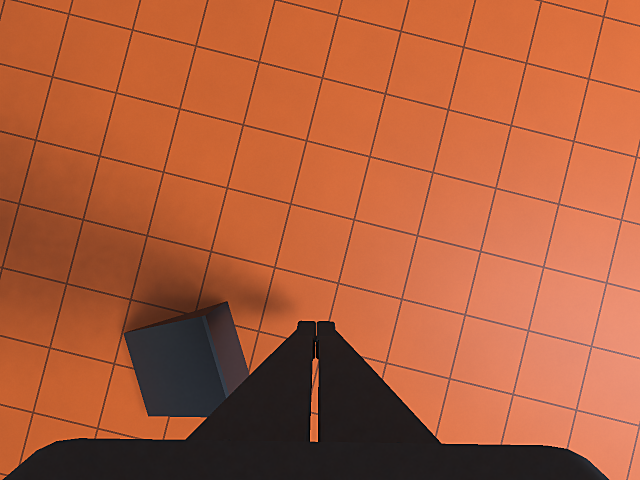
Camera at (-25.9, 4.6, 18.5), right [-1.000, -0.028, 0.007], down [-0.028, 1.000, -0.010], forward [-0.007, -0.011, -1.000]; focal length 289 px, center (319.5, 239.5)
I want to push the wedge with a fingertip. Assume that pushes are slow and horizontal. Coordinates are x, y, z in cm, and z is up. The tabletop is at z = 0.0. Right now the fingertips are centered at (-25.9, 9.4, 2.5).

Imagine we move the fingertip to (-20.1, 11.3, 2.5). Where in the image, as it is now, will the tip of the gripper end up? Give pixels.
(210, 362)

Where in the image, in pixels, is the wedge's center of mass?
(195, 360)

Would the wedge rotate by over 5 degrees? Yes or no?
No

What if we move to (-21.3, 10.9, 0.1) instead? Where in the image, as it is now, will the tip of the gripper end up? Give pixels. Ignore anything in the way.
(242, 339)

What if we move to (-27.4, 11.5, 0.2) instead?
(338, 353)

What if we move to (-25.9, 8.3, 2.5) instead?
(316, 310)
